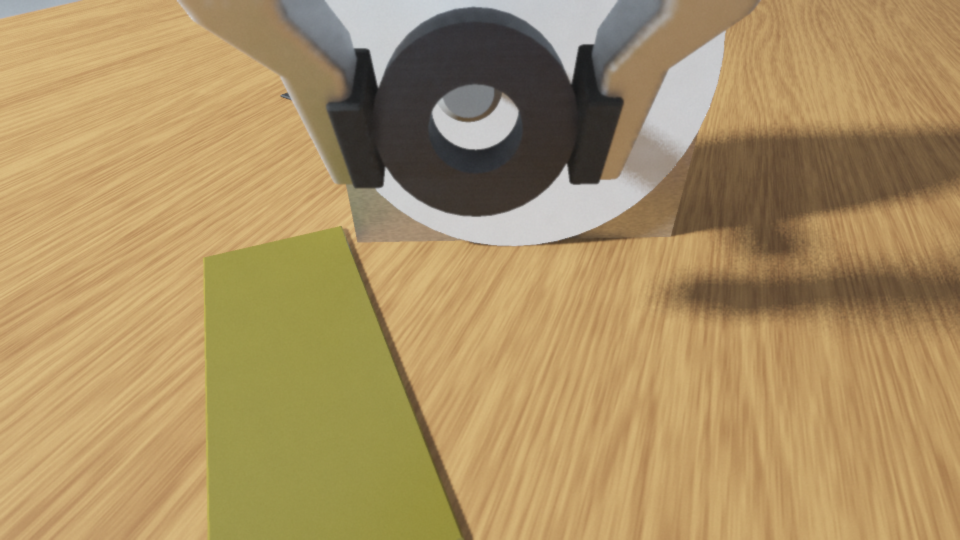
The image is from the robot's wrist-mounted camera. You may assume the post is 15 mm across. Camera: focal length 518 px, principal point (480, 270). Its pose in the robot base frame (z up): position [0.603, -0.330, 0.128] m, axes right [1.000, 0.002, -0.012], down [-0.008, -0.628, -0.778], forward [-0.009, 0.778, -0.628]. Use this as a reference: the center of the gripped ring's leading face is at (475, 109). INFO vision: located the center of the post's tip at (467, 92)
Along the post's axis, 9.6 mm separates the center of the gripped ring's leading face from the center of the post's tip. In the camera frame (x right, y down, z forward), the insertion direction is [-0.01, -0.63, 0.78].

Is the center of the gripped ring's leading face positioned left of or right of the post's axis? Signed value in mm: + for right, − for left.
2

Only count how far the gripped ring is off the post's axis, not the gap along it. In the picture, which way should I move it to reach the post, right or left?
left

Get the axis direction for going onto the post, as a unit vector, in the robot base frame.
[-0.02, 1.00, 0.00]

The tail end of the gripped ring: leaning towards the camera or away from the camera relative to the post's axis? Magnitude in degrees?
0°

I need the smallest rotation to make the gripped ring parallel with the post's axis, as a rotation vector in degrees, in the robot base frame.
[0, 0, 0]

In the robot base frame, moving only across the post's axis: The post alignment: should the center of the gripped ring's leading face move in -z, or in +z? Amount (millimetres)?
0 mm

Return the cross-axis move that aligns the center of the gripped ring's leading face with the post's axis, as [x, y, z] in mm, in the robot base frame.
[-1.5, 0.0, -0.1]
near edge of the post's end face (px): (467, 65)
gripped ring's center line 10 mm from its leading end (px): (475, 130)
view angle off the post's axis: 20°
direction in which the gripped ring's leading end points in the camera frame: [-0.01, -0.63, 0.77]
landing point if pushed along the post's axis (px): (474, 92)
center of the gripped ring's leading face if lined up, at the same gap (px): (467, 109)
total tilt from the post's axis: 0°
